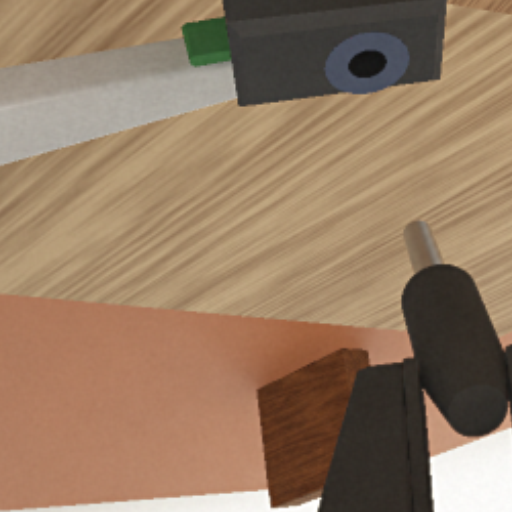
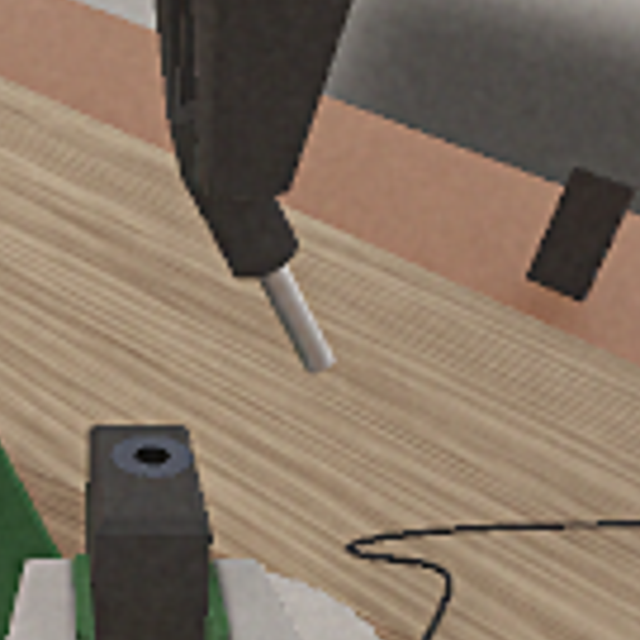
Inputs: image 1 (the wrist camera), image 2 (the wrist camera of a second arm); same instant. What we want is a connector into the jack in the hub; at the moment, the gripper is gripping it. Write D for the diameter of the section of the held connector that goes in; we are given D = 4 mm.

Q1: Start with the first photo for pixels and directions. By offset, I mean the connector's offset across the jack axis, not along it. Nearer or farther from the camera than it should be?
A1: farther

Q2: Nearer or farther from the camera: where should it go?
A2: nearer

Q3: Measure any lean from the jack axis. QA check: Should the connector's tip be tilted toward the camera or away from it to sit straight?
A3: The tip should be tilted 29° toward the camera.

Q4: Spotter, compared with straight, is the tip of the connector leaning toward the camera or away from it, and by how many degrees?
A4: Away from the camera, 29°

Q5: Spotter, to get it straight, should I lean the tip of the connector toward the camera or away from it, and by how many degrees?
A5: Toward the camera, 29°
